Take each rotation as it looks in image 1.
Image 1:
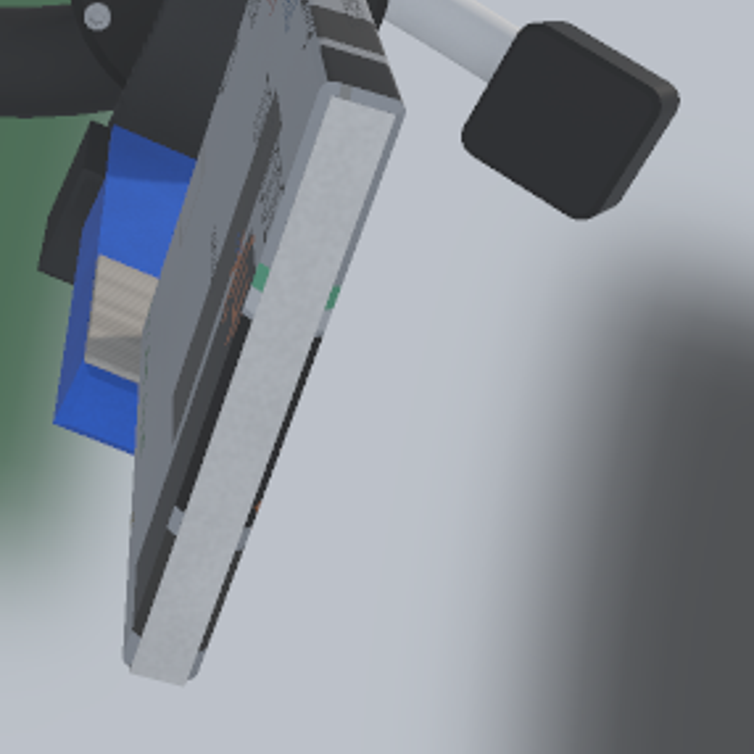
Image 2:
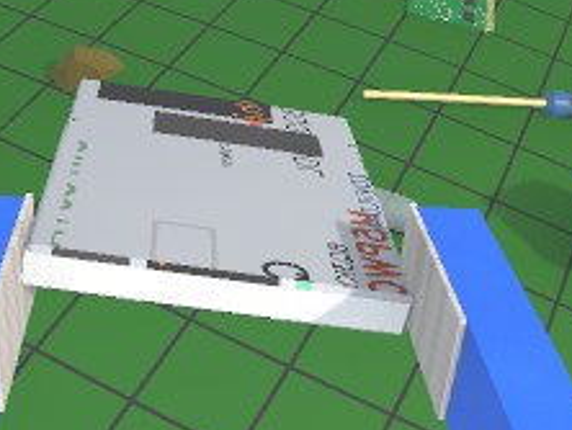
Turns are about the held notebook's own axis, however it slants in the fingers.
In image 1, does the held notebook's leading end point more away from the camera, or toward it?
toward
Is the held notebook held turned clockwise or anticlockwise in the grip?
anticlockwise
